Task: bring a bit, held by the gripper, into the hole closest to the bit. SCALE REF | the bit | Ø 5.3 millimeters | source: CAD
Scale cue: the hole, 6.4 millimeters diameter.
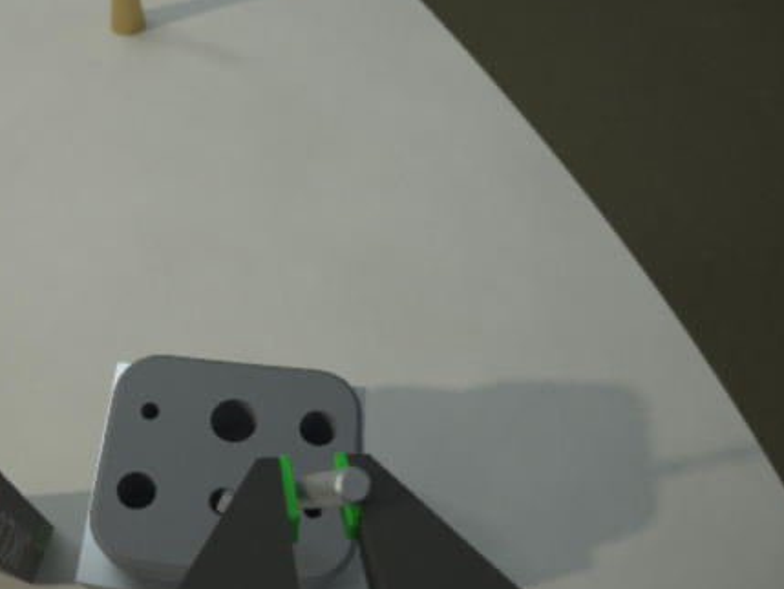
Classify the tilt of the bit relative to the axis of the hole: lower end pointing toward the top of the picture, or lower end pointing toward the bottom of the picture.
Up
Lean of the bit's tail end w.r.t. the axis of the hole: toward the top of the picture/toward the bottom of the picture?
Down
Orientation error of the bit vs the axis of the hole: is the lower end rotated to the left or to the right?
Left
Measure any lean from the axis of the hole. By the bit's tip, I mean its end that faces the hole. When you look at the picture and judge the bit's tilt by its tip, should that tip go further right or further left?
The tip should go further right.
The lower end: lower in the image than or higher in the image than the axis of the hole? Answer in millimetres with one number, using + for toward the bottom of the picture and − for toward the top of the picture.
0.6
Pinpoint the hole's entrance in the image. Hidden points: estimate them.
(224, 501)
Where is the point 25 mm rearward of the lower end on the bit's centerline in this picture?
(264, 497)
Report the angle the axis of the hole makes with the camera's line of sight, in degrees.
14°
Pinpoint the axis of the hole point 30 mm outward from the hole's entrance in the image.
(225, 462)
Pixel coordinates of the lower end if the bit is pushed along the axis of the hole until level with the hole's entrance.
(225, 504)
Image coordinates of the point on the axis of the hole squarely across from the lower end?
(224, 499)
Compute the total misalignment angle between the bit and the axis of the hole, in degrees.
20°
